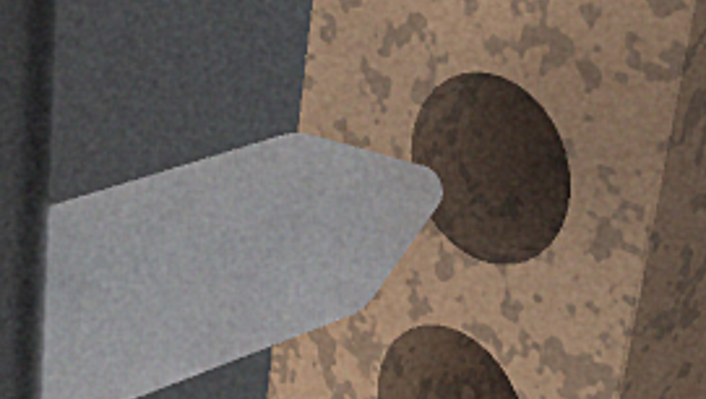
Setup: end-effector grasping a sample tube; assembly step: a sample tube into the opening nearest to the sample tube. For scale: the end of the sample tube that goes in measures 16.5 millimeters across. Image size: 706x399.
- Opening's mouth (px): (487, 168)
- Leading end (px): (423, 188)
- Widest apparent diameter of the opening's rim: 198 px
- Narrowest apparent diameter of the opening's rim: 152 px
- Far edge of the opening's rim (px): (417, 191)
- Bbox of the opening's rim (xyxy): [411, 72, 570, 264]
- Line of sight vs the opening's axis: 41.8°
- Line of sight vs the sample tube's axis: 41.9°
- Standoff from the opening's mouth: 5.8 mm
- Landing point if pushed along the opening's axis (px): (467, 174)
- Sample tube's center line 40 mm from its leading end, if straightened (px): (83, 295)
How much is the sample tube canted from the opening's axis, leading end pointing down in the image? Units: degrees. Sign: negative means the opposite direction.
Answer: -1.0
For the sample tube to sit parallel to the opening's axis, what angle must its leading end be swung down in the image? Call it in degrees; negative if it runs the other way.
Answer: 1.0
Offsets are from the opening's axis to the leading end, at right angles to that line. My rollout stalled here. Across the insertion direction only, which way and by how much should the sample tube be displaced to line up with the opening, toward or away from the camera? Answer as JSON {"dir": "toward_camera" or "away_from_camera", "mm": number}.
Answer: {"dir": "toward_camera", "mm": 2.5}
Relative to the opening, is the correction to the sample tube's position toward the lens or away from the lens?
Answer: Toward the lens
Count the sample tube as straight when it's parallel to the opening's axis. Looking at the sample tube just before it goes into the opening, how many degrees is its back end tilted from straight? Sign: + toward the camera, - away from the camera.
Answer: +1.6°
